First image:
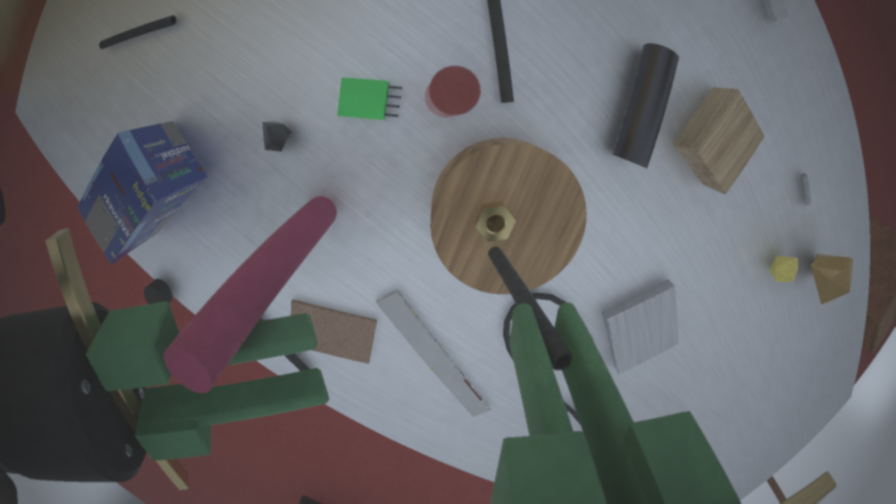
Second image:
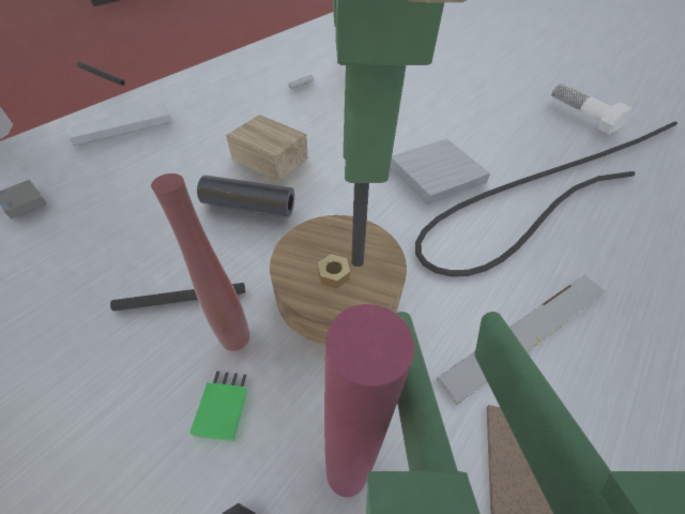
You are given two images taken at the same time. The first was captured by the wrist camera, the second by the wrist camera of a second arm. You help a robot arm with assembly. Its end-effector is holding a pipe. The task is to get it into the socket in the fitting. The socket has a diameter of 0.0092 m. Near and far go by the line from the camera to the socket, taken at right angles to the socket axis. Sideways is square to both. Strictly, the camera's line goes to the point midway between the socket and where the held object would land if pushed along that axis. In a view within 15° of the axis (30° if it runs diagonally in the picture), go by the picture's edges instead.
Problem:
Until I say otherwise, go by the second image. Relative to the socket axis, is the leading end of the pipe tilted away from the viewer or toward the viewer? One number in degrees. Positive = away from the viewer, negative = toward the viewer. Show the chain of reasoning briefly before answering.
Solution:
Leading end at [357, 262]
50 mm back along its center line: [361, 187]
If it were straight, that would be at [363, 194]
The difference has a component of 7.8 px away from the viewer
At about 1.4 px/mm, that's 7.8 / 1.4 = 5.6 mm
Its rear end leans asin(5.6 / 50) = 6° that way, so its leading end points toward the viewer
So: -6
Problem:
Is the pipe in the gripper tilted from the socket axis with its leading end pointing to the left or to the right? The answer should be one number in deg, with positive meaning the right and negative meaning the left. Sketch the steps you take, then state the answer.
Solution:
Leading end at [357, 262]
50 mm back along its center line: [361, 187]
If it were straight, that would be at [363, 194]
The difference has a component of 1.9 px to the left
At about 2.14 px/mm, that's 1.9 / 2.14 = 0.9 mm
Its rear end leans asin(0.9 / 50) = 1° that way, so its leading end points to the right
So: 1
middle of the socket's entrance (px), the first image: [495, 224]
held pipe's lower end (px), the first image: [495, 253]
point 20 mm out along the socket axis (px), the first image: [502, 239]
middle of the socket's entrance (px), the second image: [333, 266]
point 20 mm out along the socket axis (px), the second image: [334, 243]
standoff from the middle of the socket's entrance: 4.2 mm
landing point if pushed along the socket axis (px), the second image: [357, 266]
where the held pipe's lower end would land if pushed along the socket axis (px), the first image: [493, 249]
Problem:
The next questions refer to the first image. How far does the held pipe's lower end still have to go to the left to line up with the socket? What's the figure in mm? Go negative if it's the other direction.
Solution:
-5.6
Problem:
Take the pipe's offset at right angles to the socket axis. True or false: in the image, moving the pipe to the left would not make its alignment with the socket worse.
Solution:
False
